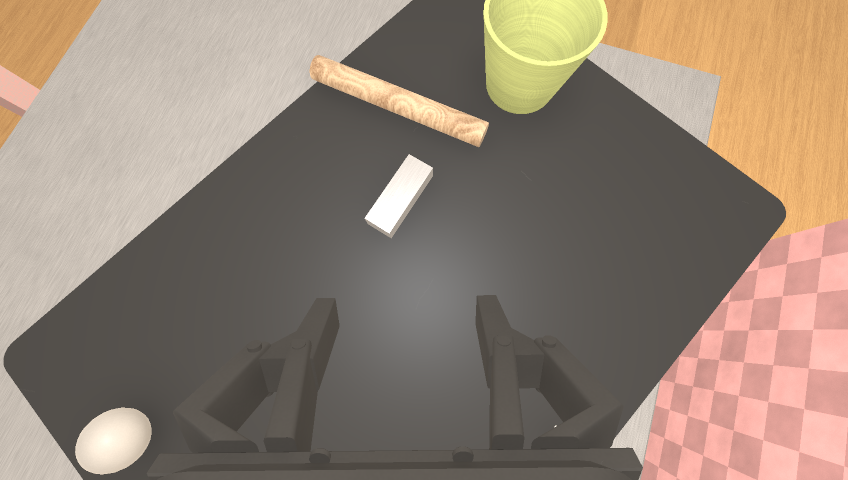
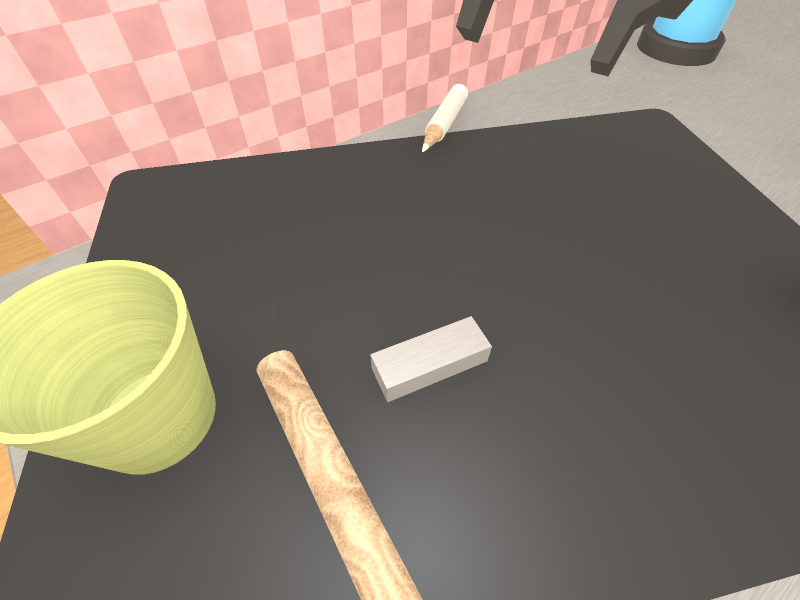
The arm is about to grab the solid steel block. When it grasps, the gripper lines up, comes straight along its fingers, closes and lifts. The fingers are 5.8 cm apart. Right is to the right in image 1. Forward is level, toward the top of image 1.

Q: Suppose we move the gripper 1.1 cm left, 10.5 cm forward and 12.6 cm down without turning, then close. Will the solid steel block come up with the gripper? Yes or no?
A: Yes

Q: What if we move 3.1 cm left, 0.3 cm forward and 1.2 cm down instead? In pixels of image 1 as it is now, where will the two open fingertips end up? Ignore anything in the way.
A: (276, 307) and (403, 305)

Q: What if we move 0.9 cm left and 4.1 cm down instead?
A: (339, 316) and (450, 315)

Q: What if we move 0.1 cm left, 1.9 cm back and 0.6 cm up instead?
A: (327, 361) and (476, 358)

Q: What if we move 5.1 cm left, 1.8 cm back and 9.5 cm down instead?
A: (294, 347) and (382, 346)

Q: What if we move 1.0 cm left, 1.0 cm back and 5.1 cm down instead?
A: (340, 336) and (446, 334)

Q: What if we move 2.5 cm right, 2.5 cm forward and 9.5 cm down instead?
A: (409, 283) and (495, 281)

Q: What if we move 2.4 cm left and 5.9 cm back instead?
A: (267, 468) and (419, 467)

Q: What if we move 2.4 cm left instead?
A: (279, 312) and (417, 310)
